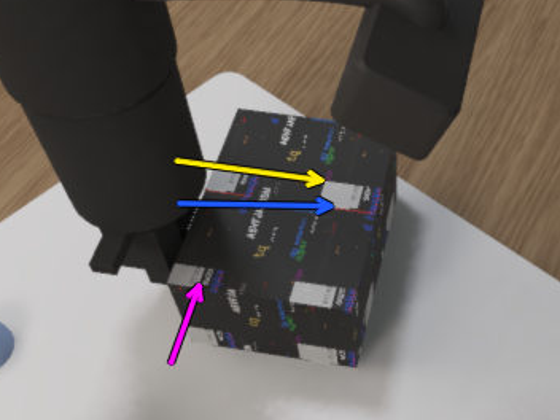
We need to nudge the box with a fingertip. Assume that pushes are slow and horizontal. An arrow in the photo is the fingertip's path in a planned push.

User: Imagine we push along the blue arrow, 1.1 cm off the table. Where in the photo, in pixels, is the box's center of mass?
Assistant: (295, 234)

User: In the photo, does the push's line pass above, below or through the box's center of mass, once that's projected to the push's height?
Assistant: Above it

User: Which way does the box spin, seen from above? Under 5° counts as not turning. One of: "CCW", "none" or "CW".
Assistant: CW
